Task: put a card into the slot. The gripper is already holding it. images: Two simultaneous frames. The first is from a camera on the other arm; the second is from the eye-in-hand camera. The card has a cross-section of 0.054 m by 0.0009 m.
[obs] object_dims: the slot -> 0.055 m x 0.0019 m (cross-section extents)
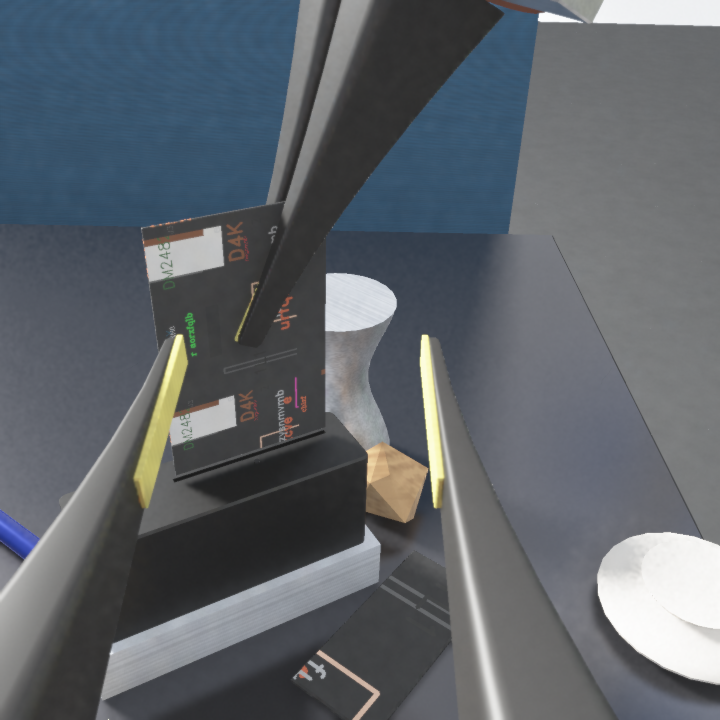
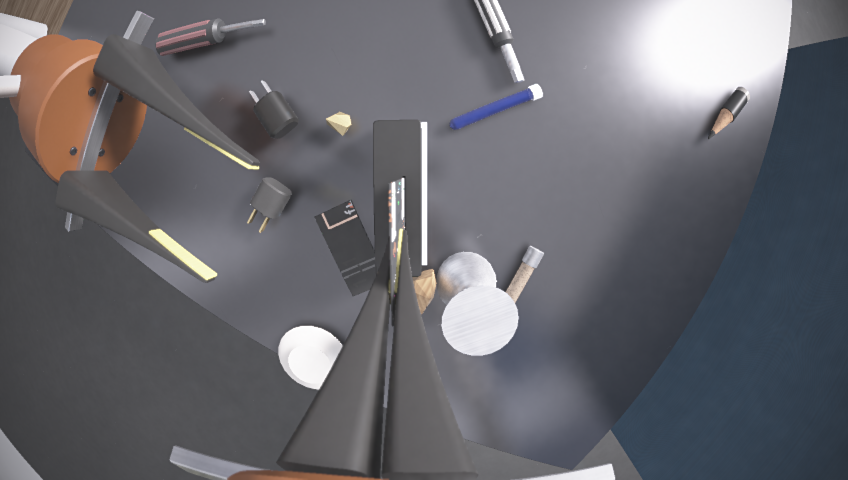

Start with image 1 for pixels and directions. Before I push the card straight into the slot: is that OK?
Yes. It's lined up and straight, so push it straight in.
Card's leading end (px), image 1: (253, 449)
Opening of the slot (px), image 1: (252, 455)
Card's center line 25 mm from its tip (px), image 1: (249, 389)
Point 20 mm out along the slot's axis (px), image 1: (249, 407)
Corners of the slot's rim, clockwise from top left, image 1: (174, 478), (322, 430), (324, 433), (175, 482)
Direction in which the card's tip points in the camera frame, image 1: [-0.03, 0.83, 0.55]
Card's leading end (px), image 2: (404, 222)
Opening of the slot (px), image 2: (404, 221)
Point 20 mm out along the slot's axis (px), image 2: (402, 226)
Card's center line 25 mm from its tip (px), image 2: (401, 229)
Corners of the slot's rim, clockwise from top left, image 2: (402, 177), (405, 177), (406, 264), (403, 264)
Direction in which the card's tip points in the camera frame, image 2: [0.00, -0.20, 0.98]
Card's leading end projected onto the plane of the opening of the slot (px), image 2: (404, 222)
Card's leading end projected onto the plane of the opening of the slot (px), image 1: (253, 454)
